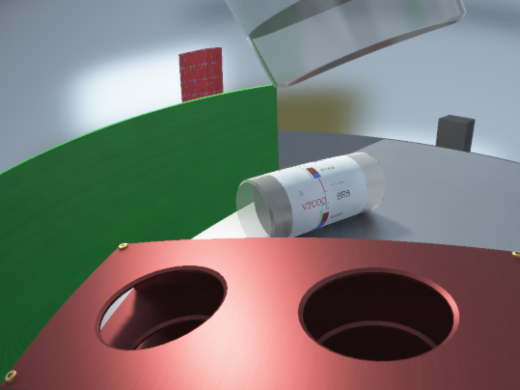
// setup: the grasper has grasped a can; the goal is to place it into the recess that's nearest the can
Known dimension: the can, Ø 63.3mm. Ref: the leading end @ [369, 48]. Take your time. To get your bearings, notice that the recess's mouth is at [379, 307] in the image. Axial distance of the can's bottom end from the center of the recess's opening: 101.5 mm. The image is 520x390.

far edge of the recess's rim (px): [379, 269]
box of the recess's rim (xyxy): [302, 269, 454, 357]
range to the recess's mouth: 17.1 cm
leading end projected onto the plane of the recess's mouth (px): [359, 309]
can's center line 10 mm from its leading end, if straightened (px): [371, 19]
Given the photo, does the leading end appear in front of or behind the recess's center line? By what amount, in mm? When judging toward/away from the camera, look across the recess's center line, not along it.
in front, 2.2 mm
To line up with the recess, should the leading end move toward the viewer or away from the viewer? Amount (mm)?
away, 2.2 mm
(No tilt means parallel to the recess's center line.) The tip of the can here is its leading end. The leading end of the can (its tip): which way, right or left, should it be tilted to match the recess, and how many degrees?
Left, 25°
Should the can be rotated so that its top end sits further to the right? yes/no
yes
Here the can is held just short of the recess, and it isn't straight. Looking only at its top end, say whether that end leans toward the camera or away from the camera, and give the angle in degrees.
Toward the camera, 5°
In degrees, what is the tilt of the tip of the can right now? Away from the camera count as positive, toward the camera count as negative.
+5°
